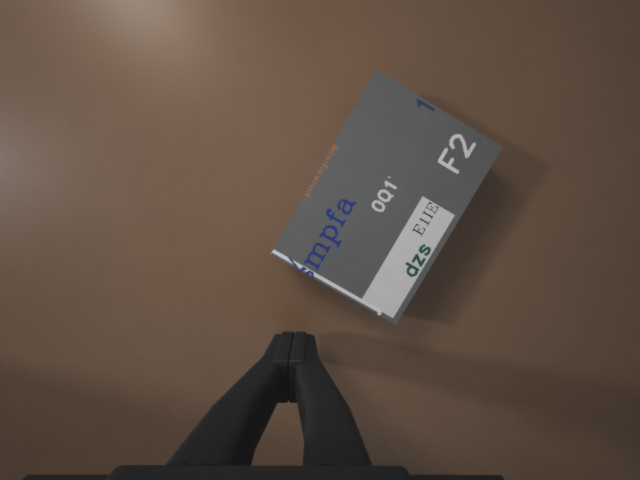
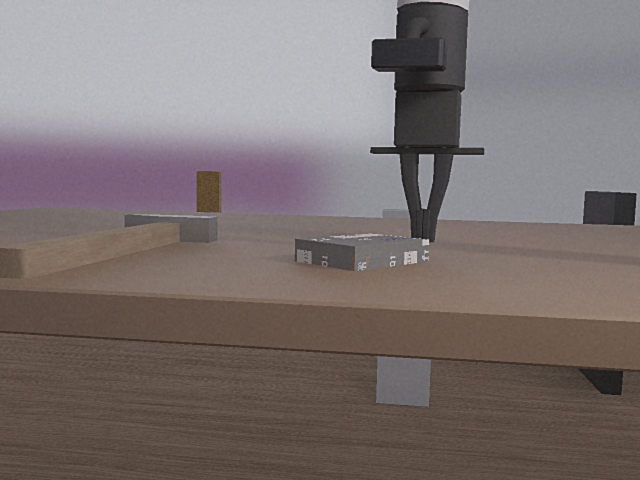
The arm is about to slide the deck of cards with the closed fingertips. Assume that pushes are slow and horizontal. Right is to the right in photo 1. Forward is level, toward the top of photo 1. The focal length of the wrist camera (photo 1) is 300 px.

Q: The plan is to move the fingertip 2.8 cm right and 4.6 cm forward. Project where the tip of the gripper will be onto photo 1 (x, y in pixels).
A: [349, 257]

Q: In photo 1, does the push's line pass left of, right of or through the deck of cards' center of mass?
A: Through it

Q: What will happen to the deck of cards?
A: It slides along with almost no turn.
